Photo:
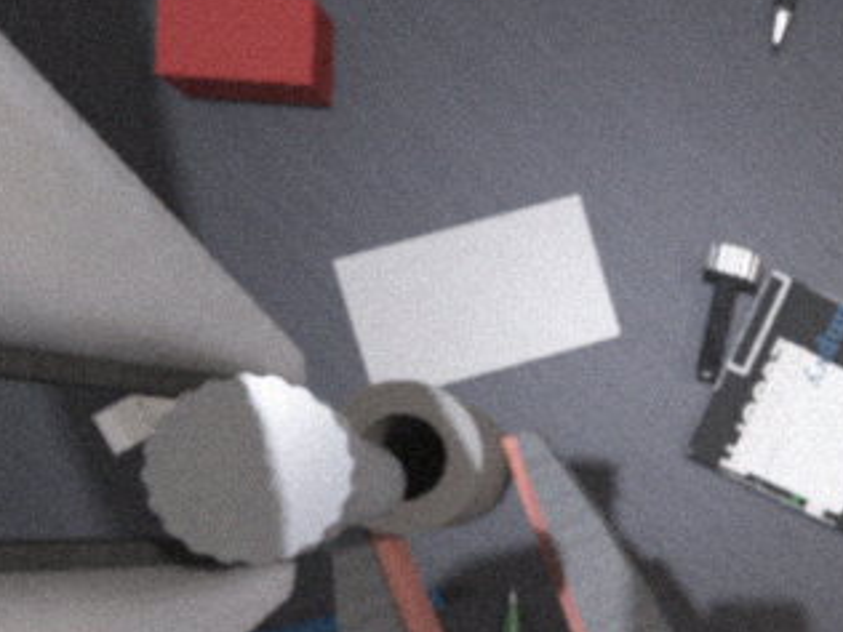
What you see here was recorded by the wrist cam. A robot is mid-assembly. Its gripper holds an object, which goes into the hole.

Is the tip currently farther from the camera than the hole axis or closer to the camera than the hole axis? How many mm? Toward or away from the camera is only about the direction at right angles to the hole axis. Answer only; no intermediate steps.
3.6 mm farther

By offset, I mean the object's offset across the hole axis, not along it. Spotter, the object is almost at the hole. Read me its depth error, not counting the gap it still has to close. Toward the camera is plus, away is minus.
-3.6 mm

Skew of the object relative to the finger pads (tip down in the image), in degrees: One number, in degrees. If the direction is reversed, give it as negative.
0.9

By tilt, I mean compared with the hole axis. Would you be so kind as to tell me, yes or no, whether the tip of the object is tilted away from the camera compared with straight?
Yes

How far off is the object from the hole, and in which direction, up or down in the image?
3.8 mm down

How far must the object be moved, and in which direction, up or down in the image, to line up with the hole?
3.8 mm up

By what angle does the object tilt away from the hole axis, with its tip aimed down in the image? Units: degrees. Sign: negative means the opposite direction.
1.2

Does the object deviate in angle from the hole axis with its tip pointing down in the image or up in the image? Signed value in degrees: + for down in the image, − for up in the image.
1.2
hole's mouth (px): (401, 457)
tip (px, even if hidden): (363, 483)
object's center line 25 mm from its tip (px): (332, 479)
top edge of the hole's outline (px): (405, 413)
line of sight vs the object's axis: 6.8 degrees
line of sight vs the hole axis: 14.3 degrees

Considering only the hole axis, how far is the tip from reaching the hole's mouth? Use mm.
Hard to tell when looking along the axis: probably 0 to 14 mm. A look from the side would settle it.
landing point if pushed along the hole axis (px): (371, 483)
